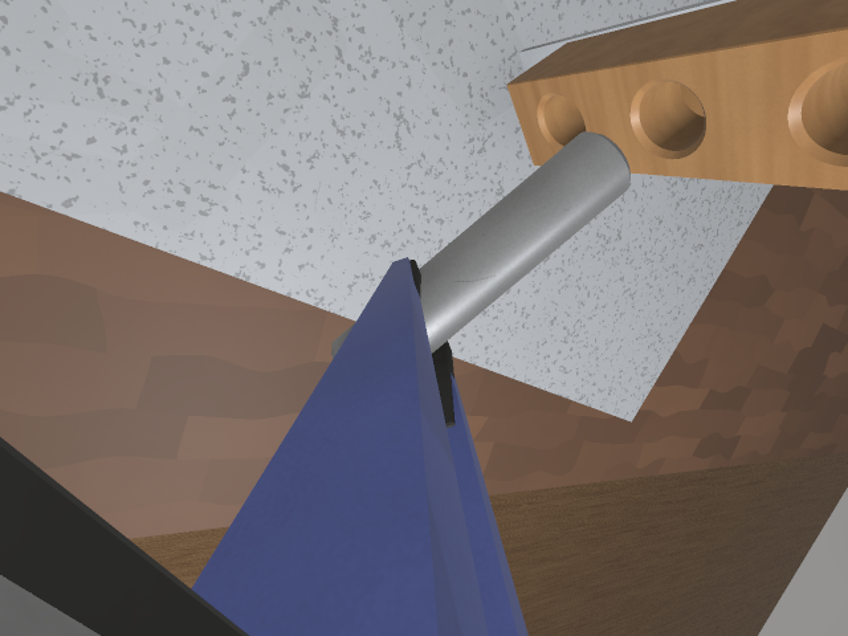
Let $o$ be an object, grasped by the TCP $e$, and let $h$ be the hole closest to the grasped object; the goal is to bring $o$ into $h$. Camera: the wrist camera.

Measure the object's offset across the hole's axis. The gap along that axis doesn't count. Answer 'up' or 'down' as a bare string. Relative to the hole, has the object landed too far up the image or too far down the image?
up
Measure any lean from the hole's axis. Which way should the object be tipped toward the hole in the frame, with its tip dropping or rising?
dropping
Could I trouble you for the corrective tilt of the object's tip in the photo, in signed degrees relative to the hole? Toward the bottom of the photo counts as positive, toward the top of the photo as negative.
+3°
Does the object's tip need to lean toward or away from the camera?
It needs to lean away from the camera.
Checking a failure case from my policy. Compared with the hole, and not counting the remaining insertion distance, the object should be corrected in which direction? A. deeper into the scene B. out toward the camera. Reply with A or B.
A
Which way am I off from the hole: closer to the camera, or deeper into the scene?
Closer to the camera.
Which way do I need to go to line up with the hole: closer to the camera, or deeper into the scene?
Deeper into the scene.
